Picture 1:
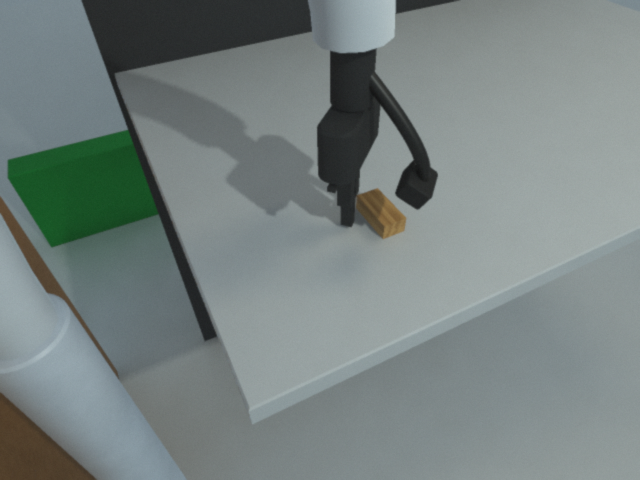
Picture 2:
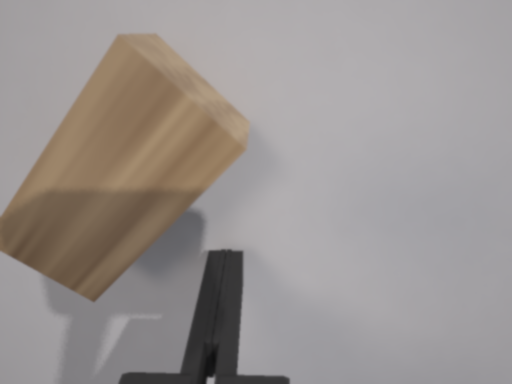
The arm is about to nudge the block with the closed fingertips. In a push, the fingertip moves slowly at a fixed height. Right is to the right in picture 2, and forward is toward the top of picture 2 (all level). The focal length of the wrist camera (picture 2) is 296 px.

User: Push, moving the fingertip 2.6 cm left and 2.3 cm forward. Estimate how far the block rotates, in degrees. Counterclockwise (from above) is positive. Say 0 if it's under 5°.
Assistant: -23

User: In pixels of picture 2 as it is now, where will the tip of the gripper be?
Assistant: [132, 202]

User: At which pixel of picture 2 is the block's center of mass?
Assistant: [122, 179]

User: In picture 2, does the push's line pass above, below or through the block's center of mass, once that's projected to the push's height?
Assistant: Below it

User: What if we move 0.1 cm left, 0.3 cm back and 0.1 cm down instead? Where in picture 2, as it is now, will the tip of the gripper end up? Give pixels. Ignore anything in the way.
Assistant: [223, 268]

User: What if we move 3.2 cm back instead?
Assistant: [231, 329]

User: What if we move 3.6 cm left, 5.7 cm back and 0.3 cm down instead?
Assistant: [149, 361]
